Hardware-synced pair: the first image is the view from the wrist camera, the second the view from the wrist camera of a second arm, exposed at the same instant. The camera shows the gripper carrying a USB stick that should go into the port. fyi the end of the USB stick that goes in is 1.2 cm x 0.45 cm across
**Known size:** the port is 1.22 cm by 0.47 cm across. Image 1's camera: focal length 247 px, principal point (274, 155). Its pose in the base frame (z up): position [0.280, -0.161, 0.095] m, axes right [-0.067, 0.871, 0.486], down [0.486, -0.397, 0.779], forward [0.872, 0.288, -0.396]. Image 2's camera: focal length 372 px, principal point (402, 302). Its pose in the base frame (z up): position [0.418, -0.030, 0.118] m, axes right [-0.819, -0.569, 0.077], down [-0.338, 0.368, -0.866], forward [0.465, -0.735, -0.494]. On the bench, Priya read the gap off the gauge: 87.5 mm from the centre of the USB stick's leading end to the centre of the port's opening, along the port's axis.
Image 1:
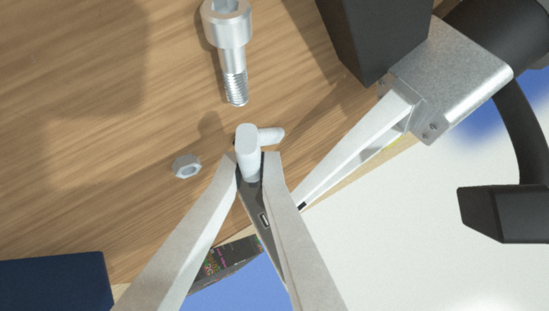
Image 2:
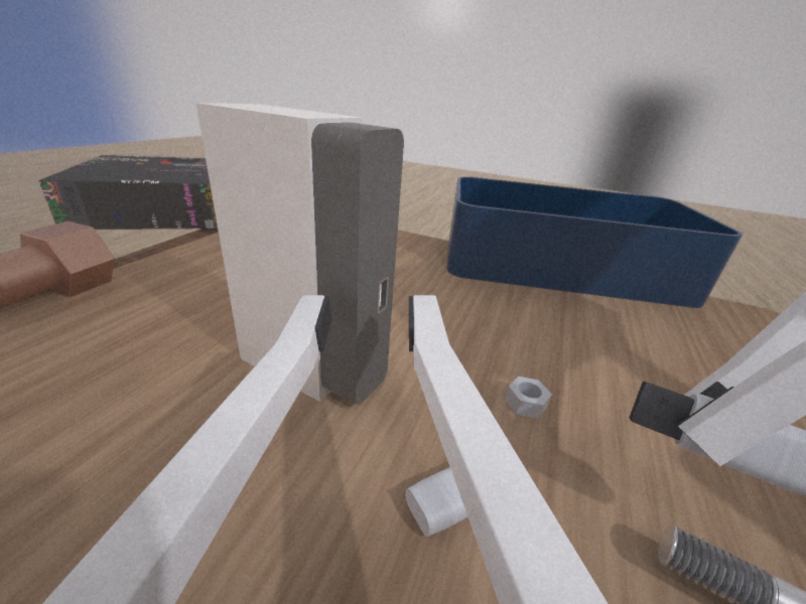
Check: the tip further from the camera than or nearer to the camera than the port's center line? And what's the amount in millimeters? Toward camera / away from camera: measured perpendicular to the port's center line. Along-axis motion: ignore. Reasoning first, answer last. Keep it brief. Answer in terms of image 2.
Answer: Image 2: tip at (636, 400), port at (383, 295)
Image 1: tip at (254, 177), port at (264, 220)
Let g be the gap along the axis, d the offset away from image 2's camera, and s the offset downward in image 2
s ≈ 3.8 mm
In image 2 it looks 79.1 mm out along the axis: 0.89 g + 0.46 d - 0.01 s = 79.1
In image 1 it looks -1.8 mm across the axis (right is positive): -0.97 d + 0.26 s = -1.8
Solving: g = 87.4 mm, d = 2.9 mm
=> further, 2.9 mm
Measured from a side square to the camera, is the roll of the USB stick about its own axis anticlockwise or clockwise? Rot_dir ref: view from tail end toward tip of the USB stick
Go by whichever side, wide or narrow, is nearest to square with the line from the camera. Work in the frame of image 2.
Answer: anticlockwise
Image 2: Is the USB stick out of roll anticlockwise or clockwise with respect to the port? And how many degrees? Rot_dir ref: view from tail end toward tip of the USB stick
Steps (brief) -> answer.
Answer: Across its tip, its midline runs from (629, 419) to (644, 381)
Matched to the port, that would run from (628, 415) to (645, 384)
So it's rolled about 29° clockwise
=> clockwise, 29 degrees
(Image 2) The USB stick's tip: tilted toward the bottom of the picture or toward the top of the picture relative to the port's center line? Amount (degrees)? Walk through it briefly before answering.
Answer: Tip at (636, 400)
30 mm back along its center line: (767, 449)
If it were straight, that would be at (767, 449)
The difference has a component of 0.0 px toward the bottom of the picture
At about 3.91 px/mm, that's 0.0 / 3.91 = 0.0 mm
Its tail end leans asin(0.0 / 30) = 0° that way
=> 0 degrees
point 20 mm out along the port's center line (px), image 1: (263, 214)
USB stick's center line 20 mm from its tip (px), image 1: (250, 161)
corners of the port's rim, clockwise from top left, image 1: (258, 215), (263, 212), (270, 225), (265, 228)
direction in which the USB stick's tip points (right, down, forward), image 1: [0.00, 0.45, 0.89]
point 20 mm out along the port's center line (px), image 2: (430, 312)
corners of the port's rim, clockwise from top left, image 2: (380, 283), (387, 278), (385, 306), (378, 311)
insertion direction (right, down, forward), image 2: [-0.86, -0.31, 0.41]
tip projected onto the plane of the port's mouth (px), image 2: (382, 305)
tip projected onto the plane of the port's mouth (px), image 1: (261, 215)
